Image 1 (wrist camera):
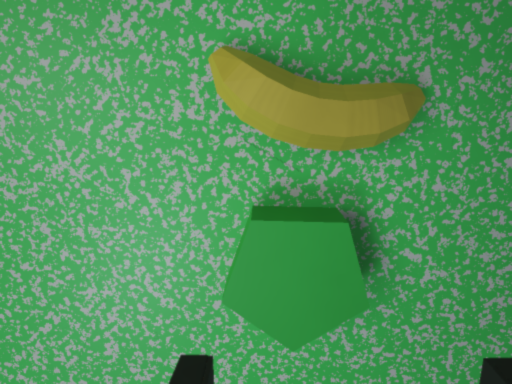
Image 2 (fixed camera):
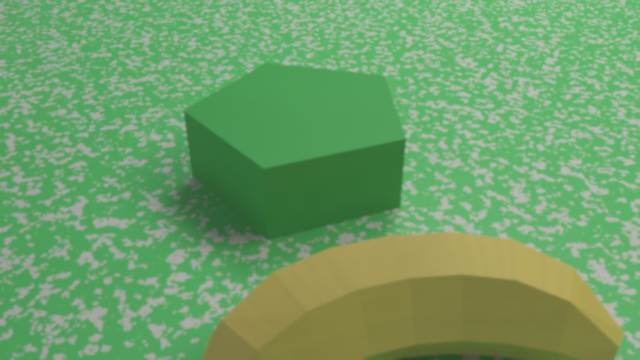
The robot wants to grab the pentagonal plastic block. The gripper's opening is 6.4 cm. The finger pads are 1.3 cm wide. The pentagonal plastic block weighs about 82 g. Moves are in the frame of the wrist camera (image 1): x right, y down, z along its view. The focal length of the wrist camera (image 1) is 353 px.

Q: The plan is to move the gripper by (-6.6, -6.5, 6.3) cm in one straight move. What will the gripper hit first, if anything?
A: Nothing

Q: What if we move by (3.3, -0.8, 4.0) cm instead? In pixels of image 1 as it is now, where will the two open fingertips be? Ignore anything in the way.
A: (318, 296) and (499, 297)

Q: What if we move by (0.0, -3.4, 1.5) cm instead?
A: (220, 232) and (444, 232)

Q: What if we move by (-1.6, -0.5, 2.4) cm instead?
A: (171, 322) and (377, 323)

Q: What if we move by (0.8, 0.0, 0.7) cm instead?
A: (246, 363) and (492, 366)
